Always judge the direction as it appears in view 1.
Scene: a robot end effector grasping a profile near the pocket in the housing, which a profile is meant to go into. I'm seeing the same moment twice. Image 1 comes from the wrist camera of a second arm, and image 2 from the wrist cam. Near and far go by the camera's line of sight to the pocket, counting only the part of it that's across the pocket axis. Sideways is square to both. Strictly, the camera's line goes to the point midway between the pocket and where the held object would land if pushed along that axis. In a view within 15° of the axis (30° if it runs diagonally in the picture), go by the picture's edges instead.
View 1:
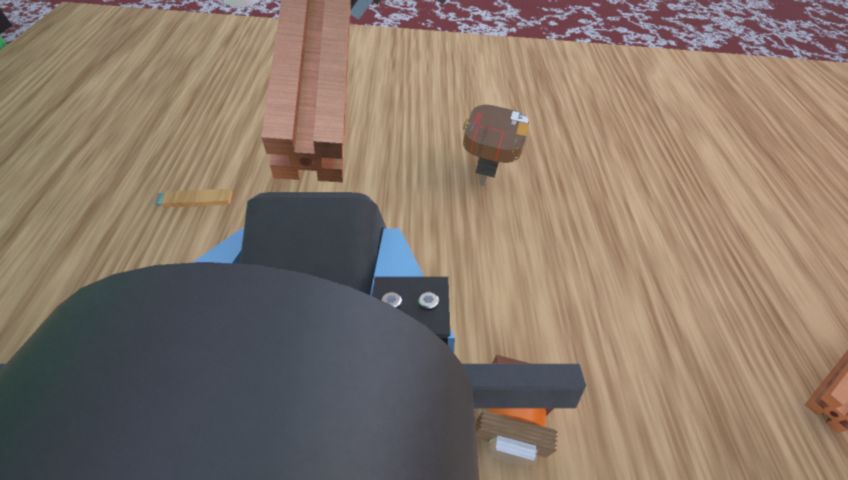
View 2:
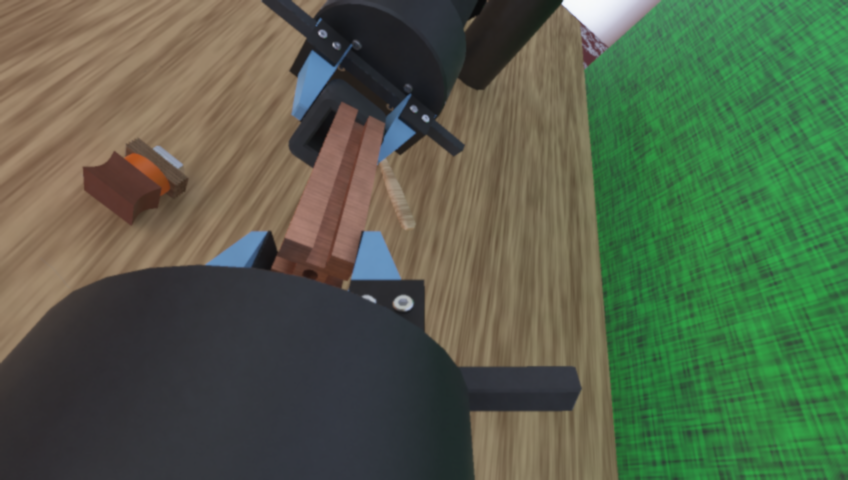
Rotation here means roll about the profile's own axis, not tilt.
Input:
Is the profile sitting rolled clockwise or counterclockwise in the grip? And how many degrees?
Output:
counterclockwise, 29°

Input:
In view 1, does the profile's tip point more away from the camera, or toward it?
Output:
toward
